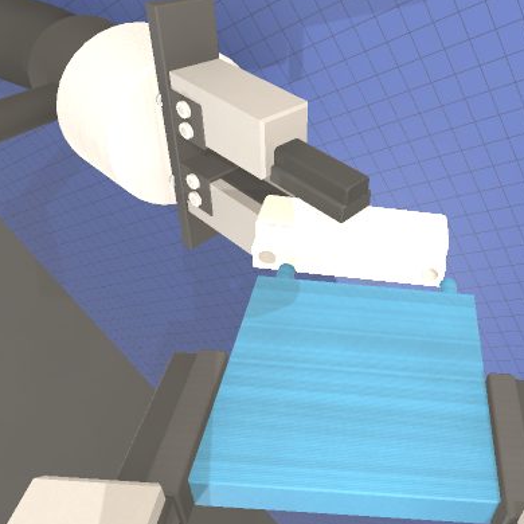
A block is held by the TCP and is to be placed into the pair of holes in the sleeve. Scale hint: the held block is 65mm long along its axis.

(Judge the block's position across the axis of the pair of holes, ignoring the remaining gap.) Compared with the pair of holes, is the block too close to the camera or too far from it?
Too far
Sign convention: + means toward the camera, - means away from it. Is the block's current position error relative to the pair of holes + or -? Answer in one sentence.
The error is -.
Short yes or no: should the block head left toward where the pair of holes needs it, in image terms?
Yes
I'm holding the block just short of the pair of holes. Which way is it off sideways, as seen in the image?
Right.
